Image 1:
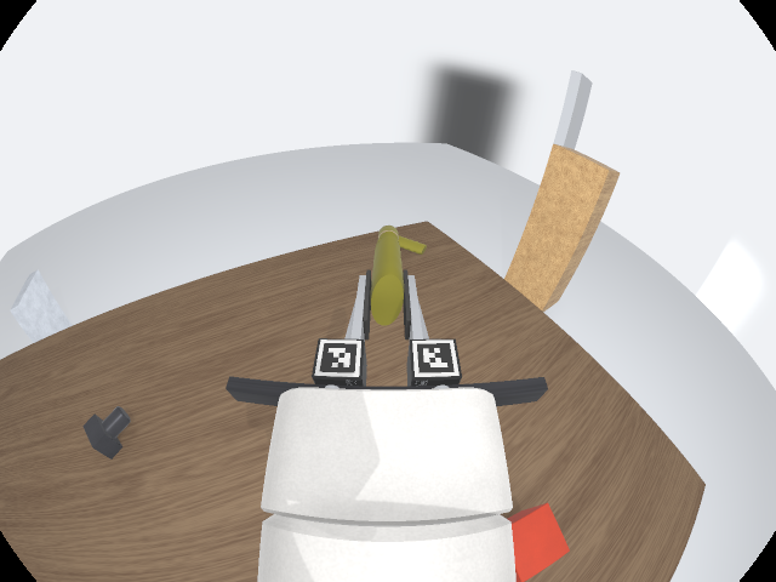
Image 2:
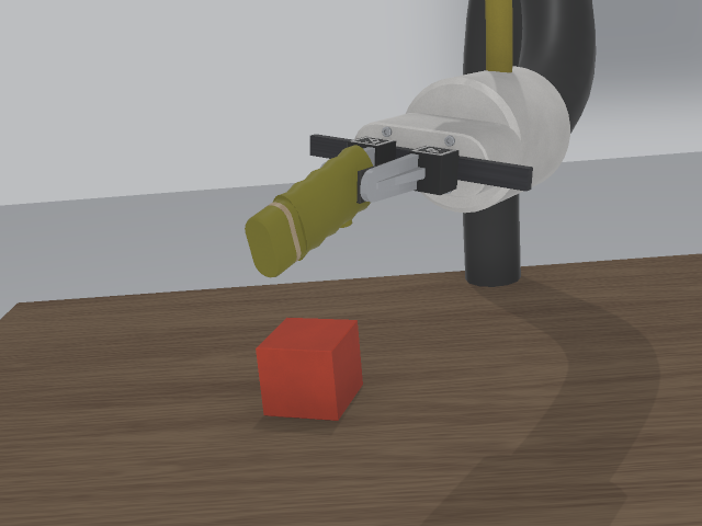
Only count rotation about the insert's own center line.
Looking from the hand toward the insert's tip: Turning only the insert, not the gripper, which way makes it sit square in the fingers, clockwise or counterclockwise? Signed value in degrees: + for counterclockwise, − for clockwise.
+7.1
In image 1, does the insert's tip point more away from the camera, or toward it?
Away
